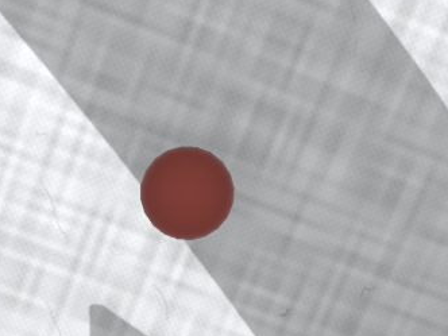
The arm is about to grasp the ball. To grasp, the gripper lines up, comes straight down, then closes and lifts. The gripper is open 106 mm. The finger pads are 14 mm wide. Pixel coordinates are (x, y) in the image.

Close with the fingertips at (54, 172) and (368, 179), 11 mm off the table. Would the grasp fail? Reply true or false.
false
